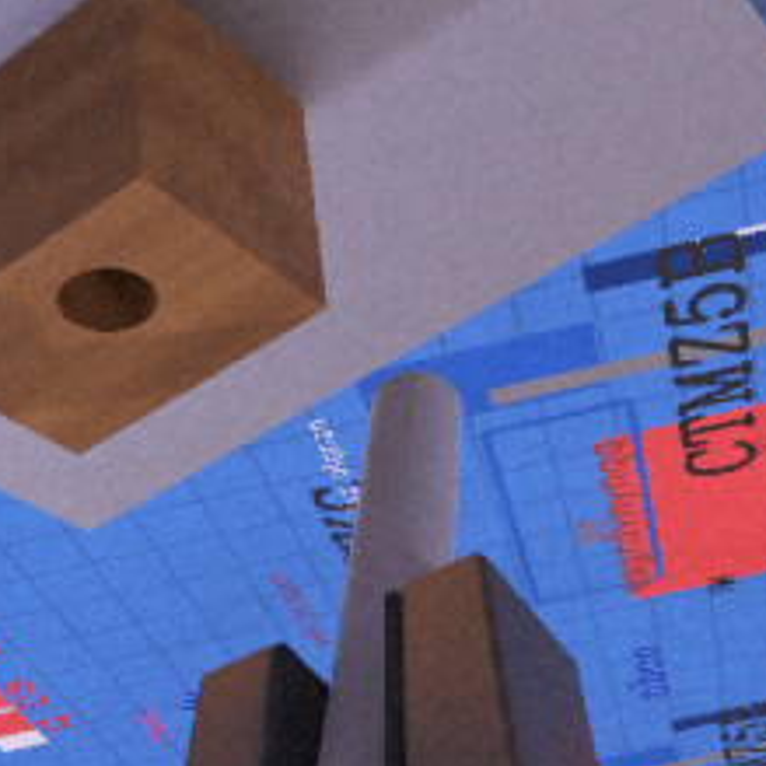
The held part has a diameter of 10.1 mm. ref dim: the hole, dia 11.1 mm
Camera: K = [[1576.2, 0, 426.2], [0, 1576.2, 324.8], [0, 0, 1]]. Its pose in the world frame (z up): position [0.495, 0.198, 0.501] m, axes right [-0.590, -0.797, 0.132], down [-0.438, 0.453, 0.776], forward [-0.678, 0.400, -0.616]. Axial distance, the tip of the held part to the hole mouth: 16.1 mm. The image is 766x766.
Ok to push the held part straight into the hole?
Not yet. Tilt the held part's back end 11° to the right and 22° away from the viewer, pivoting on its tip. Move the held part 32.9 mm to the left and 3.7 mm toward the viewer. Then slide it straight in.
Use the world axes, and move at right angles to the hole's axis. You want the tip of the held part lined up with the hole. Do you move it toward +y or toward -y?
+y
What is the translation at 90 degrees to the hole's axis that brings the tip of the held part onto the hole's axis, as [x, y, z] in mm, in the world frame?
[23.3, 23.5, 0.0]
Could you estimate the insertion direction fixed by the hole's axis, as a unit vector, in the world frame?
[0.00, 0.00, -1.00]
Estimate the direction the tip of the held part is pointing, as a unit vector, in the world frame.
[-0.40, 0.08, -0.91]
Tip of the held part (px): (416, 409)
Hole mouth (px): (107, 300)
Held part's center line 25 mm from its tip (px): (402, 552)
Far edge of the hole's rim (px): (113, 331)
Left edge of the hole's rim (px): (57, 304)
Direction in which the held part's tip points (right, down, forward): [0.05, -0.50, 0.87]
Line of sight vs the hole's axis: 50°
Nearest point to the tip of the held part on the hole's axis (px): (108, 417)
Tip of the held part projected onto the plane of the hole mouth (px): (399, 297)
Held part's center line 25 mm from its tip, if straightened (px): (449, 612)
